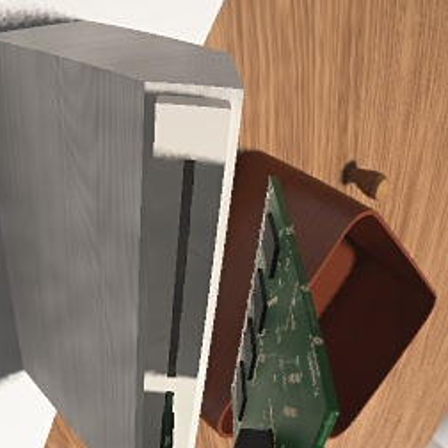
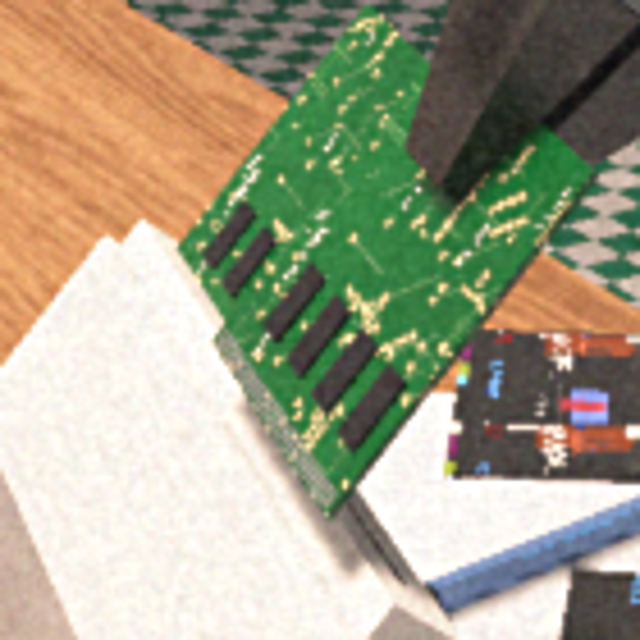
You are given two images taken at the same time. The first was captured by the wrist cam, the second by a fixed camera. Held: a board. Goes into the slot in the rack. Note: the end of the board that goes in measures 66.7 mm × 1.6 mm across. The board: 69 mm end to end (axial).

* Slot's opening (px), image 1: (179, 283)
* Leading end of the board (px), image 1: (252, 296)
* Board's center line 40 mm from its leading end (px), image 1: (265, 416)
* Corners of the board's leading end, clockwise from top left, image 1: (268, 180), (275, 181), (237, 385), (231, 385)
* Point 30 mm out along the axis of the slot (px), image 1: (176, 364)
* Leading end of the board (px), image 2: (267, 426)
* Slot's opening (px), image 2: (339, 489)
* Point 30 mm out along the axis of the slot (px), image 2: (447, 349)
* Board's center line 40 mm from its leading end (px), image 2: (414, 237)
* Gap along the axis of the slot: 2.5 mm
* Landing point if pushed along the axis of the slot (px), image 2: (257, 438)
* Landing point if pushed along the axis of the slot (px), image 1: (251, 290)
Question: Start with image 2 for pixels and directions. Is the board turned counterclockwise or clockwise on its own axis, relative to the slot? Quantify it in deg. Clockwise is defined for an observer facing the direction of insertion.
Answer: Counterclockwise, 0.3°
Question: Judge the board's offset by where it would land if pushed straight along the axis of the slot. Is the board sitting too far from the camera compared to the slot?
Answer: No
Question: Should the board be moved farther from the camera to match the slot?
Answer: Yes
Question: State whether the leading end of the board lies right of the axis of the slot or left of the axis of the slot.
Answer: Left
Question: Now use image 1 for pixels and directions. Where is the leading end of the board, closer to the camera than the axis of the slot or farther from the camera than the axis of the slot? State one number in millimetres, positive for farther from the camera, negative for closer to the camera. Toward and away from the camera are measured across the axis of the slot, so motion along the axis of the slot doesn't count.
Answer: 3.2
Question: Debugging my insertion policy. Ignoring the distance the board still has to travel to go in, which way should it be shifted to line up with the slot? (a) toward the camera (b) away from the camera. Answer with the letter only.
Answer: a
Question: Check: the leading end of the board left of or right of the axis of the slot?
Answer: Right
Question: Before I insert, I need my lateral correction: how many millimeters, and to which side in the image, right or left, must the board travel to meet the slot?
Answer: 18.1 mm, left
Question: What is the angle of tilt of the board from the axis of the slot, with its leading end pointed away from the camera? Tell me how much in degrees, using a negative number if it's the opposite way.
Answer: 0.0
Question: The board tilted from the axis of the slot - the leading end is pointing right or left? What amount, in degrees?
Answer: 0.0°
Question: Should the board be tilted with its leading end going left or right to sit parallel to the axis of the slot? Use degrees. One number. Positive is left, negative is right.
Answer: 0.0
